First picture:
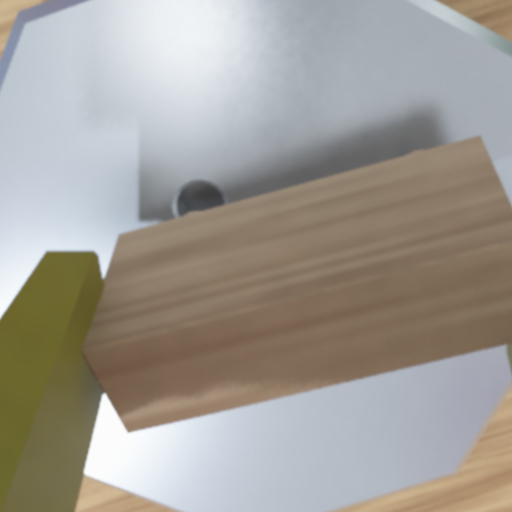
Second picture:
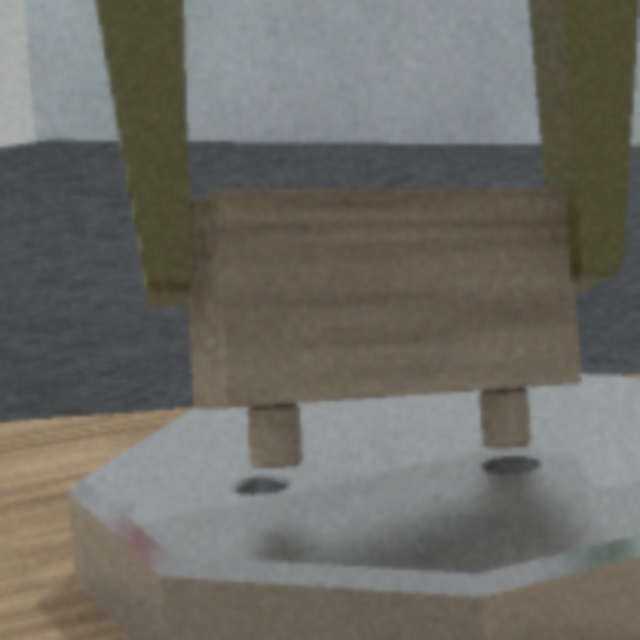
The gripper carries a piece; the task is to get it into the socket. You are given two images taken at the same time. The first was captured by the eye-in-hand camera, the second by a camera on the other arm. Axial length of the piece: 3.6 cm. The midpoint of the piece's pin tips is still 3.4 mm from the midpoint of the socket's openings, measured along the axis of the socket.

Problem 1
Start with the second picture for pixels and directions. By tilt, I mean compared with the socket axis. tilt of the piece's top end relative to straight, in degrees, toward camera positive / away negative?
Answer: -13.8°

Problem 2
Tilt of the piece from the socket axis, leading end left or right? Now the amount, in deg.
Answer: 0.2° right

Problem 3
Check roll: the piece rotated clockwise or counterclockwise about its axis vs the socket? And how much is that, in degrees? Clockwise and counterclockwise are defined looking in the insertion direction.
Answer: 20.9° counterclockwise

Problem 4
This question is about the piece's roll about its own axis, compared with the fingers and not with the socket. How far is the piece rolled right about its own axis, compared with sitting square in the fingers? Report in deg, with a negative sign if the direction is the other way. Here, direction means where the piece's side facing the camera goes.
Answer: +16.5

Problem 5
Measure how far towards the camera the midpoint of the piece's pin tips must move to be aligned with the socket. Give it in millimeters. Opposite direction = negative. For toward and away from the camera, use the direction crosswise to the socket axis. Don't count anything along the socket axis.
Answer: -2.9

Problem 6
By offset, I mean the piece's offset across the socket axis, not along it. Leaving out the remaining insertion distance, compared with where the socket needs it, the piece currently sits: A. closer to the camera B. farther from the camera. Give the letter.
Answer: A

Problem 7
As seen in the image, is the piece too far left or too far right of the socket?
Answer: Too far right

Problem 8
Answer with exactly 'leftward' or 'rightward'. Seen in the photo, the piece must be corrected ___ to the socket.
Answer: leftward

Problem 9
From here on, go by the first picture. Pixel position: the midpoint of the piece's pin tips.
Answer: (307, 200)

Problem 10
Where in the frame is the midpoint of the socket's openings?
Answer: (312, 213)

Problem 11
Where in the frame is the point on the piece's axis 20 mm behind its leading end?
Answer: (309, 270)

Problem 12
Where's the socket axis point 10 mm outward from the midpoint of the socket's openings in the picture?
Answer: (315, 231)

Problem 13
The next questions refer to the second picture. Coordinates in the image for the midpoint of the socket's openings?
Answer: (387, 475)

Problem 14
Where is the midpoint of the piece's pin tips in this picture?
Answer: (395, 456)

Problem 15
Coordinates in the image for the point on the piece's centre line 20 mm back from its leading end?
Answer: (387, 310)

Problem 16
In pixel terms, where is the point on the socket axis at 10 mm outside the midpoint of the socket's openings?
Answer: (383, 405)

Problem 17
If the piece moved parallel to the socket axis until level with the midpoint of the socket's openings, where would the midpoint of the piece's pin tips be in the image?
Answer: (397, 481)

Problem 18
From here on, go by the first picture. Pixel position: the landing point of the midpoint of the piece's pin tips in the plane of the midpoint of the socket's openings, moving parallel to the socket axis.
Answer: (306, 194)

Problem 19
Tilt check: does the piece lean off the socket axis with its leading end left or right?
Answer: right

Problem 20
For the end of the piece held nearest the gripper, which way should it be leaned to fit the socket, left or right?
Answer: right

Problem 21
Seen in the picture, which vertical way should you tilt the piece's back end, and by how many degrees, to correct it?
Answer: Up, 13.7°

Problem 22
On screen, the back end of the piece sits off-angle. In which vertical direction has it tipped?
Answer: Down
